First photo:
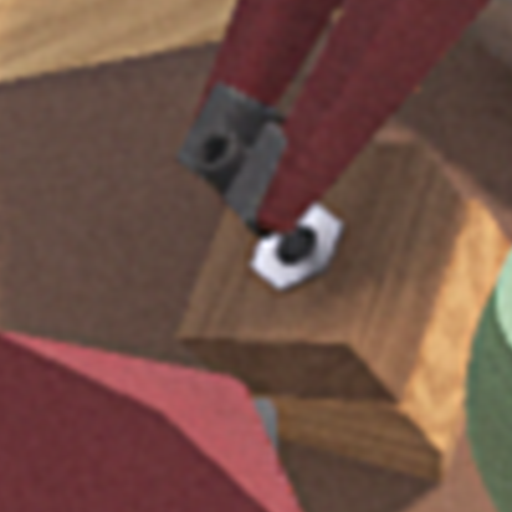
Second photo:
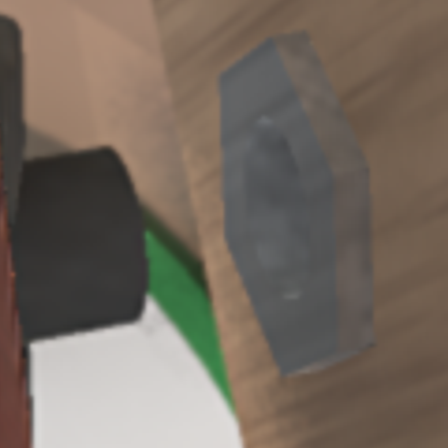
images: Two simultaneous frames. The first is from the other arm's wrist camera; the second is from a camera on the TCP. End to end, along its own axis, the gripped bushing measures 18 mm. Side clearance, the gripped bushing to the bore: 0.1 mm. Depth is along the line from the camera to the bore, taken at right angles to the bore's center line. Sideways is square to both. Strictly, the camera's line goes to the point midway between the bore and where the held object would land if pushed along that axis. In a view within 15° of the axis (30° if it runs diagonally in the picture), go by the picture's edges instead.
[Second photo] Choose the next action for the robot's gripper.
It's lined up and straight, so push it straight in.
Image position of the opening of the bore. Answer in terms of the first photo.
[296, 244]
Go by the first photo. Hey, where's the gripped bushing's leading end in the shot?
[273, 219]
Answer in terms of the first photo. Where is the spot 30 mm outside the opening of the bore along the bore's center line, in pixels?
[199, 132]
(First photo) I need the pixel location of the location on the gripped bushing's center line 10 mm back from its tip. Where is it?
[241, 182]
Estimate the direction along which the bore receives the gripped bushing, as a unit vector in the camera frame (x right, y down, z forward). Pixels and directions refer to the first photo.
[0.42, 0.46, 0.78]
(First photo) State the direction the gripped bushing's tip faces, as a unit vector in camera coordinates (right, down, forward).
[0.42, 0.46, 0.78]
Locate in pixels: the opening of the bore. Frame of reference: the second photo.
[276, 208]
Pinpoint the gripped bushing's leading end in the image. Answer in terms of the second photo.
[119, 234]
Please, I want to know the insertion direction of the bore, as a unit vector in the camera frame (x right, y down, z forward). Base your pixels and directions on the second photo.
[0.93, -0.09, 0.36]
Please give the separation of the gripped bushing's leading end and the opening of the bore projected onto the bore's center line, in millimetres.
7
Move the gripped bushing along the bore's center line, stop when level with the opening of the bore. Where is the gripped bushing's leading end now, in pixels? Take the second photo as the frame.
[275, 206]
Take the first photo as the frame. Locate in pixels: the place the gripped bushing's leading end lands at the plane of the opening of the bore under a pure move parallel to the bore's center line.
[295, 245]
